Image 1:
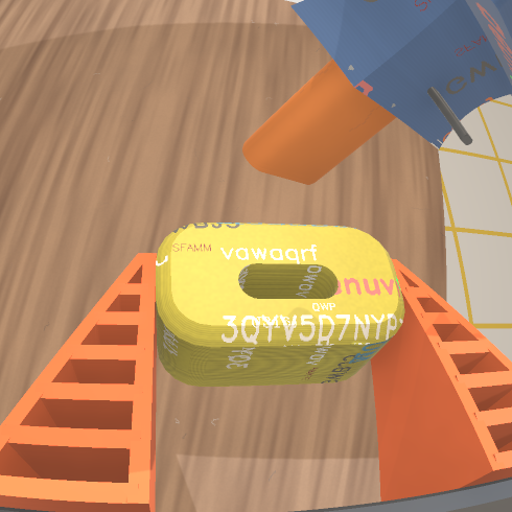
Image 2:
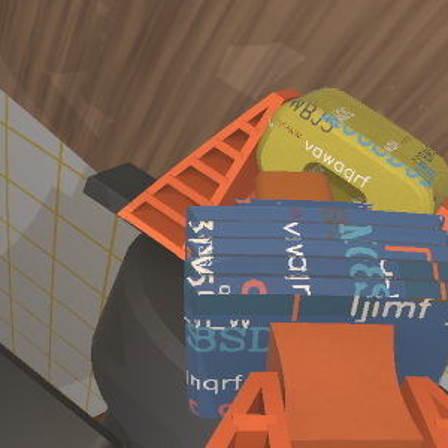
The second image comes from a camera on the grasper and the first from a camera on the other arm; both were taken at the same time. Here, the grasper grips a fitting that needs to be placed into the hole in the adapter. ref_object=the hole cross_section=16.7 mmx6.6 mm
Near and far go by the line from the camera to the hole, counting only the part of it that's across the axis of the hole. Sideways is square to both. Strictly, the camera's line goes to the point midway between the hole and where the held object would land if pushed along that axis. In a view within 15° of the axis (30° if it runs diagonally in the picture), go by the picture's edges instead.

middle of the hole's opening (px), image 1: x=289, y=281
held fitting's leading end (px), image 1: x=279, y=165
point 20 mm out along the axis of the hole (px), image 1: x=325, y=196
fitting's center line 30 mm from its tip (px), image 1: x=456, y=14
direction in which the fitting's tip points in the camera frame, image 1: [-0.55, 0.43, 0.72]
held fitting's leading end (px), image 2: x=291, y=180
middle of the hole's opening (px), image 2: x=334, y=188
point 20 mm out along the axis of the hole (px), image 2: x=298, y=217
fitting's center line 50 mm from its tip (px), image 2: x=326, y=368
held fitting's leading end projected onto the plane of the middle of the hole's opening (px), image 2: x=327, y=155
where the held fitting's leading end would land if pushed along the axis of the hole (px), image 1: x=255, y=250
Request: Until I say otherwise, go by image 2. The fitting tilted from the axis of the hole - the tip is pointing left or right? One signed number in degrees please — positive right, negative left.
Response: -31
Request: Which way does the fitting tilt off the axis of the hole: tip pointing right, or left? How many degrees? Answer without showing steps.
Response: left, 31°
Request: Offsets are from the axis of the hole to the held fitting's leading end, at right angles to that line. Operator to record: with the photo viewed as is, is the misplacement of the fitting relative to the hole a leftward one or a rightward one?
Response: Leftward
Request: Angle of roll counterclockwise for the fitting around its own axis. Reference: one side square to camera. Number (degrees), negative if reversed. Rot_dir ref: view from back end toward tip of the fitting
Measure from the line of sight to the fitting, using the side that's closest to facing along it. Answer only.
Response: -15
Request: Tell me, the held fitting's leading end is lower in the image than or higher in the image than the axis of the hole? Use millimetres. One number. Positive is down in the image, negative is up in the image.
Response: -7.2
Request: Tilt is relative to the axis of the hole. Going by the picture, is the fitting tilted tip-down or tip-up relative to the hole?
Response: tip-up
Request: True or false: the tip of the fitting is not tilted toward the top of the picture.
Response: False
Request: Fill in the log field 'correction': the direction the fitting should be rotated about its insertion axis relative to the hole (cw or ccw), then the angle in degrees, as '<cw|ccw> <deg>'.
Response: cw 19
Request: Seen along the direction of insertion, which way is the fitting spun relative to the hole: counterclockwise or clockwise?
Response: It's spun counterclockwise.
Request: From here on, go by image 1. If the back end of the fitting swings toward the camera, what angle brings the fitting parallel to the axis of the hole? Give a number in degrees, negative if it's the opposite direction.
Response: 16
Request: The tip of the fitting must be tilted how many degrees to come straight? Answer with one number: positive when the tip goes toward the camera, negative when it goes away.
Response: -16°
